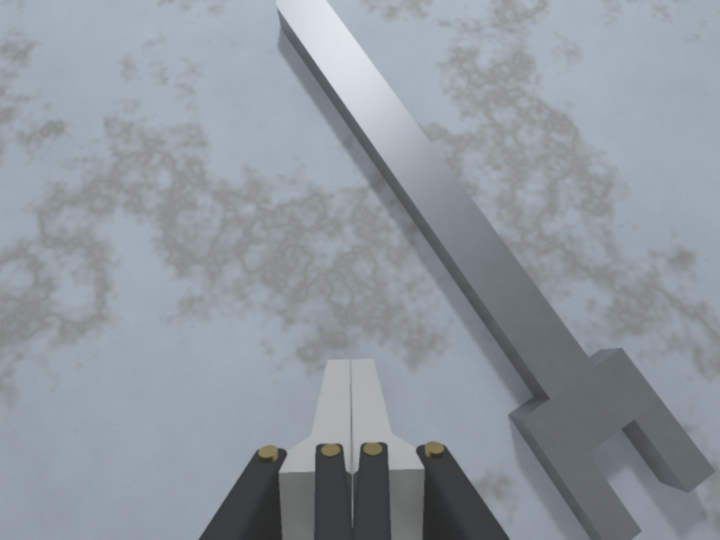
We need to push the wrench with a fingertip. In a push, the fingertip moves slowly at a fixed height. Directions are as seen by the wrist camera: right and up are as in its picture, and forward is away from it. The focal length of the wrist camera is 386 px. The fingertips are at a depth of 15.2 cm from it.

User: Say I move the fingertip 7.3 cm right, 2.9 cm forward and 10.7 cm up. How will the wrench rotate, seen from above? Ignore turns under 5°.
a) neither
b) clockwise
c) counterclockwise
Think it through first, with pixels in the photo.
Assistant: The push goes from (351, 386) to (507, 140).
In the photo, it goes mostly up.
The center of mass is at (460, 237).
The push's line passes left of the center of mass.
Pushing up, left of the center of mass, turns it clockwise.
Answer: b
